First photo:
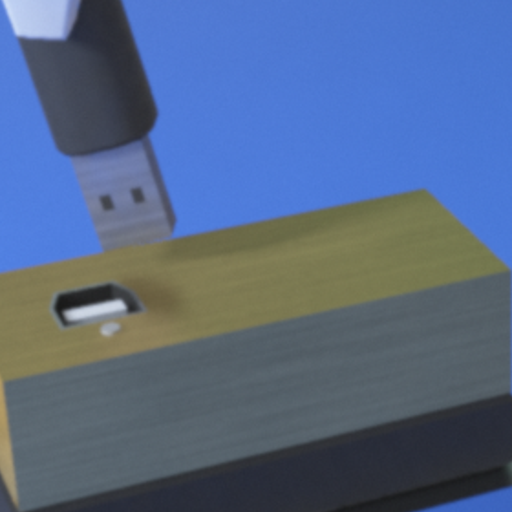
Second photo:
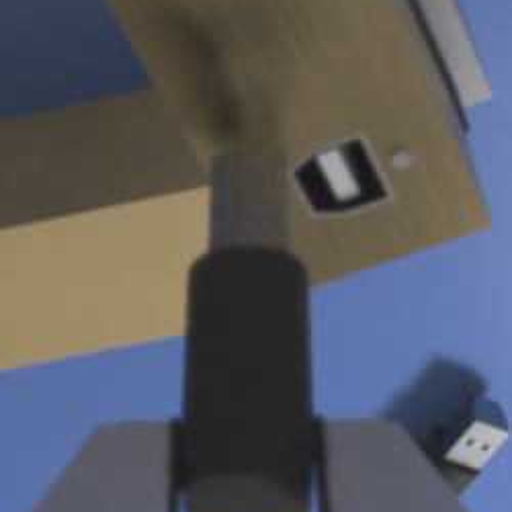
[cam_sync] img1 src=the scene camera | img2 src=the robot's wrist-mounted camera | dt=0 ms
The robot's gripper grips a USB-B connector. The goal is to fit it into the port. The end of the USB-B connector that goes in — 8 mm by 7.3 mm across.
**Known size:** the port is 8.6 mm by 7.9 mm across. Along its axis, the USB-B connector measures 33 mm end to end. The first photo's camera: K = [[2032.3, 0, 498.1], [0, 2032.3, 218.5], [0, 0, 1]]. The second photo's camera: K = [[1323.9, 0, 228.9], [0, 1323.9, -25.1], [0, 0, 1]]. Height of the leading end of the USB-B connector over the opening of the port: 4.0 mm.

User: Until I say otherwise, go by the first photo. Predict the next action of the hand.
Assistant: Tilt the USB-B connector's tail end 12° right and 5° toward the camera, pivoting on its tip. Roll it 23° counterclockwise, as seen from its tail end. Shift the USB-B connector 6.0 mm left and 8.5 mm toward the camera. Then push it straight in.
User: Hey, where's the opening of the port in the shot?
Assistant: (94, 303)
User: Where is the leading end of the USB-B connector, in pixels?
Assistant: (142, 232)
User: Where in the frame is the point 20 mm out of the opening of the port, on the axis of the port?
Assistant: (76, 134)
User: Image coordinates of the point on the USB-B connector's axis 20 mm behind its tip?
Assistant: (86, 67)
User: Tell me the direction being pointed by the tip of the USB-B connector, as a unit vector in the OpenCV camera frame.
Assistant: [0.23, 0.89, 0.39]
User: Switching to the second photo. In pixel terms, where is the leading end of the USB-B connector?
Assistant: (248, 173)
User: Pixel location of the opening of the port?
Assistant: (338, 180)
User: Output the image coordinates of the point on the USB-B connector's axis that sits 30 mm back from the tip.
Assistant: (247, 467)
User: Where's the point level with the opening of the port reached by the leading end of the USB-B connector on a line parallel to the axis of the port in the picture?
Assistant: (247, 148)
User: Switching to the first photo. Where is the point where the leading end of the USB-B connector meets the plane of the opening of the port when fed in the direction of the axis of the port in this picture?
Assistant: (145, 263)
